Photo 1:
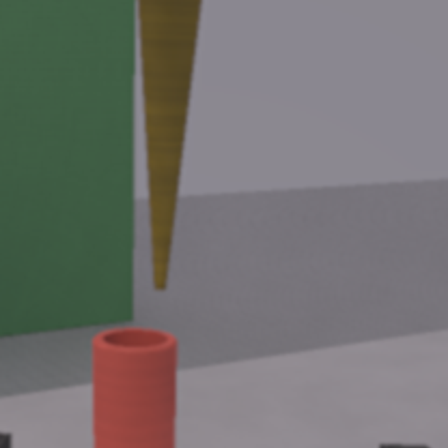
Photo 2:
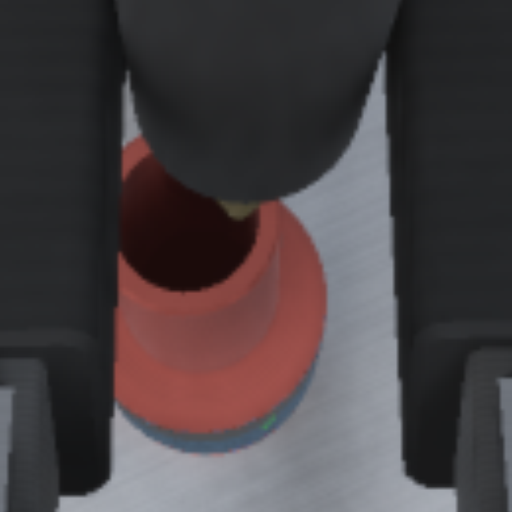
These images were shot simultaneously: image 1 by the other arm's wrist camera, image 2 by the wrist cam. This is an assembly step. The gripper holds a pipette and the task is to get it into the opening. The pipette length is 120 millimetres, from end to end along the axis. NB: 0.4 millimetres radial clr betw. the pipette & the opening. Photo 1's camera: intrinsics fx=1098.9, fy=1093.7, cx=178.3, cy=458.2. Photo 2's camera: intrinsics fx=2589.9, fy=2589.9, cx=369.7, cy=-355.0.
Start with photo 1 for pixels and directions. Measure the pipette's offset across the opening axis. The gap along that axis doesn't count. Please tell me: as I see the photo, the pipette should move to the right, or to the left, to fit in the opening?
To the left

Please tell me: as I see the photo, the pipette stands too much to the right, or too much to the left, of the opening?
Too much to the right
